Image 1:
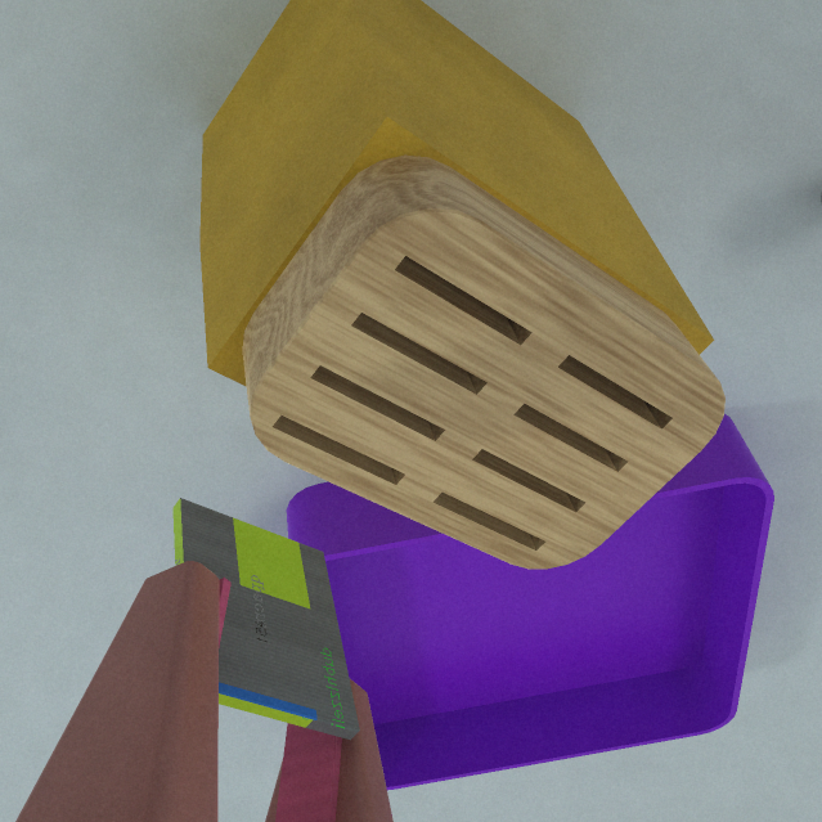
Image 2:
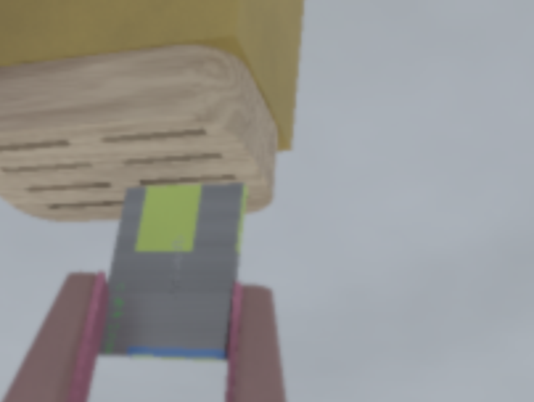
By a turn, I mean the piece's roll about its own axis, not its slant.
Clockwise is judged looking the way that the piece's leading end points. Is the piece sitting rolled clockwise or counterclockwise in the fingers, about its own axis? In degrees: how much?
19° counterclockwise

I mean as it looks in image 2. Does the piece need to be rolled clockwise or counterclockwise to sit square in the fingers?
clockwise
